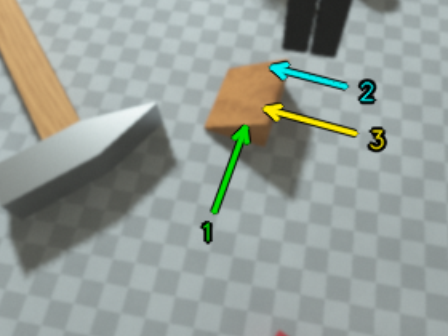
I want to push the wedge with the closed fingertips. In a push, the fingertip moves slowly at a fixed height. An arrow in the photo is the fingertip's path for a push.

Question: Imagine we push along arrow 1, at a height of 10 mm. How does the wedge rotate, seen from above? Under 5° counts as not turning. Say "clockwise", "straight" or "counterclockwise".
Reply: straight

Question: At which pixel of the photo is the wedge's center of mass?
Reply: [254, 101]

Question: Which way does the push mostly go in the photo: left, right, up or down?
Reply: up

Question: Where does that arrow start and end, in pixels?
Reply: From [214, 211] to [245, 127]
